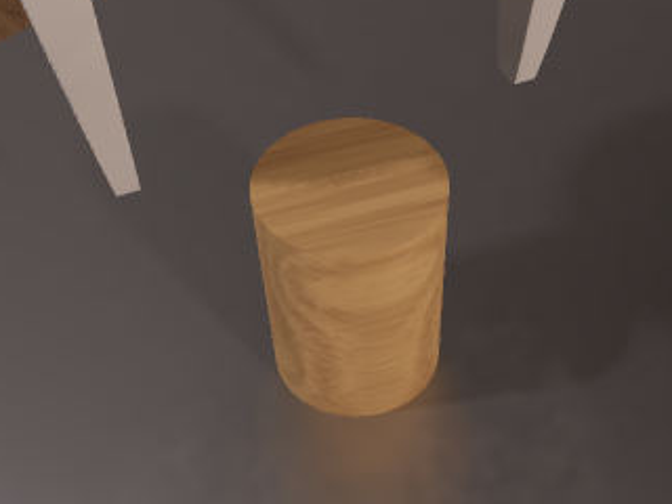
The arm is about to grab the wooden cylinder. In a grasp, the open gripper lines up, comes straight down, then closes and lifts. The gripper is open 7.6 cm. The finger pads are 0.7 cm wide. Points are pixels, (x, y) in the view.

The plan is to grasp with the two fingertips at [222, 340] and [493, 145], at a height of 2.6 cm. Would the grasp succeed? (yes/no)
yes
